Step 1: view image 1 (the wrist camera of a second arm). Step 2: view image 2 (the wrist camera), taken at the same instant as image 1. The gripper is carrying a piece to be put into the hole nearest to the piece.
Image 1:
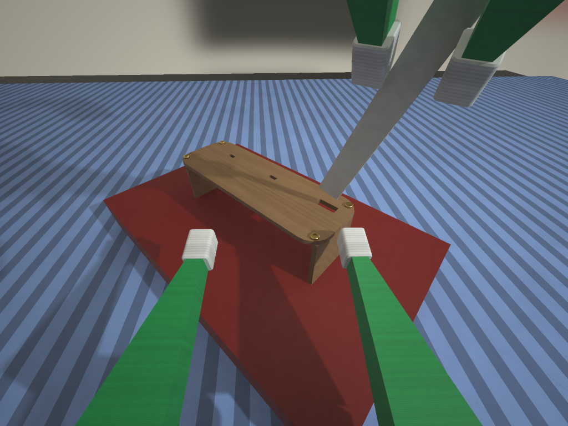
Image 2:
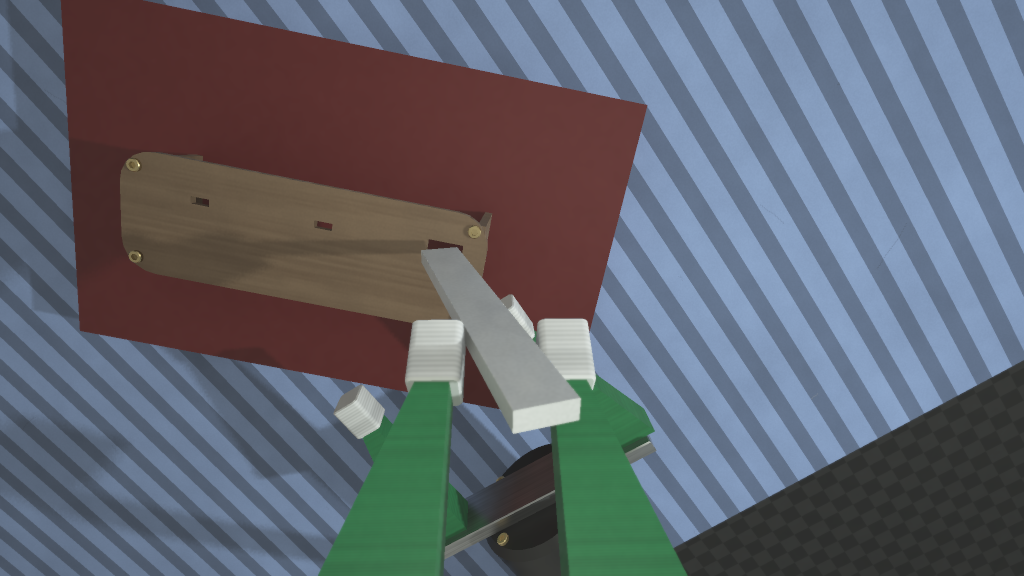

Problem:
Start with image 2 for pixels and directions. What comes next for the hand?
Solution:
Swing the piece's tail end 20 degrees left and 5 degrees toward the top of the picture, pivoting on its tip. Roll it 11 degrees clockwise, as seen from its tail end. Then push it straight in.
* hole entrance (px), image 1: [326, 205]
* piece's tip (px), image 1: [329, 191]
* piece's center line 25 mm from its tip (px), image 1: [351, 158]
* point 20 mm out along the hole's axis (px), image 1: [331, 176]
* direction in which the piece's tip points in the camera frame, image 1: [-0.26, 0.52, 0.81]
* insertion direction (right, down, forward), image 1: [-0.01, 0.75, 0.67]
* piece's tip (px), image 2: [439, 255]
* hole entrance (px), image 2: [444, 249]
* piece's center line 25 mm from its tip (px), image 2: [456, 280]
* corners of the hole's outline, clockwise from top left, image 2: [427, 238], [463, 245], [461, 259], [425, 253]
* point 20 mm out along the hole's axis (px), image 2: [434, 262]
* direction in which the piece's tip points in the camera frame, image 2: [-0.33, -0.35, 0.88]
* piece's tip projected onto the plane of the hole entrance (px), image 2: [444, 248]
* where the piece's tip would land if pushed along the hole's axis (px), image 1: [326, 205]
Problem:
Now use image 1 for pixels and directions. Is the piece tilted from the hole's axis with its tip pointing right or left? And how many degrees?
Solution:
18 degrees left
